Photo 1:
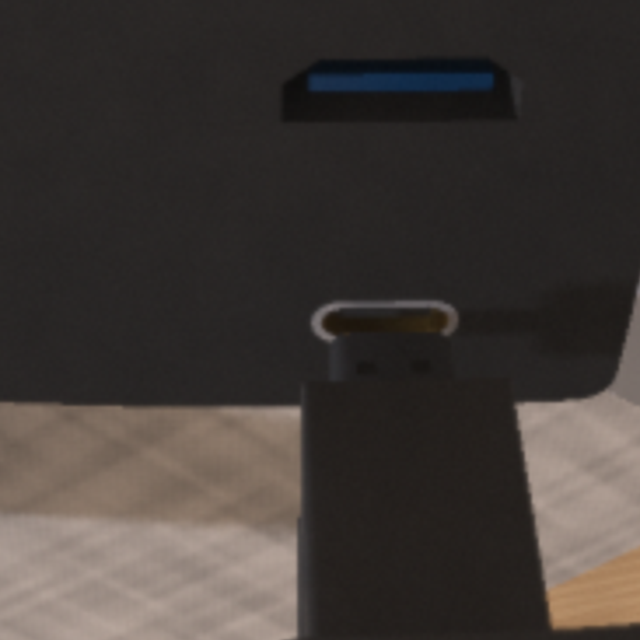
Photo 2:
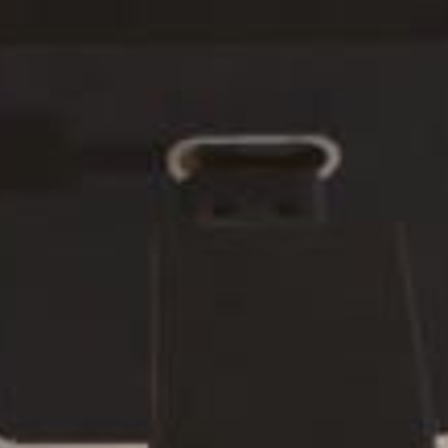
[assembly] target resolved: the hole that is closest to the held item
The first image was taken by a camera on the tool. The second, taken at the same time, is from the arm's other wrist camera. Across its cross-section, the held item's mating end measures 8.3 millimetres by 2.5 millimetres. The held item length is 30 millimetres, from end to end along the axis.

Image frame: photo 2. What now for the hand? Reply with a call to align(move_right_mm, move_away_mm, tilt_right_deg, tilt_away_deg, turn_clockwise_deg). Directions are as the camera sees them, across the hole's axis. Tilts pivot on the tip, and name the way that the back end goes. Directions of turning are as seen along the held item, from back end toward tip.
align(0.2, 0.2, 0, 0, 0)
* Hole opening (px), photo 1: (385, 321)
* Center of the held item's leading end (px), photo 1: (390, 341)
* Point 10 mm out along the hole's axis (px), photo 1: (393, 436)
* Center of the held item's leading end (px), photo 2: (251, 179)
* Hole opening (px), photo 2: (253, 159)
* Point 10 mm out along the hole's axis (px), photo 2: (263, 294)
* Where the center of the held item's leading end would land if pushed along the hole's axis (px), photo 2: (249, 158)
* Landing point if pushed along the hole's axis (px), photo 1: (388, 322)
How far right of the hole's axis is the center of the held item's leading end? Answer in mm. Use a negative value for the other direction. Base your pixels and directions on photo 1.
0
